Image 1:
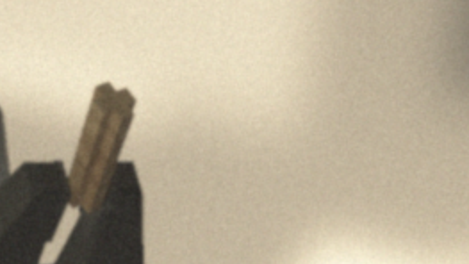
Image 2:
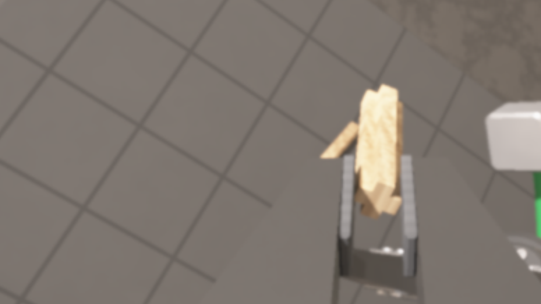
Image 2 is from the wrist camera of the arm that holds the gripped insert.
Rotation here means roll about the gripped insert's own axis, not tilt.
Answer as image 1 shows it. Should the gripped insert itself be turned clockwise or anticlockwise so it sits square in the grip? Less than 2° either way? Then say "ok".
Clockwise

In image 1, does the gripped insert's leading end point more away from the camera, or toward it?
Toward

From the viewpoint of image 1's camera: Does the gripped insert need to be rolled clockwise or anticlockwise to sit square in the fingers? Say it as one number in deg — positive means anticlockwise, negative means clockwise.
-22
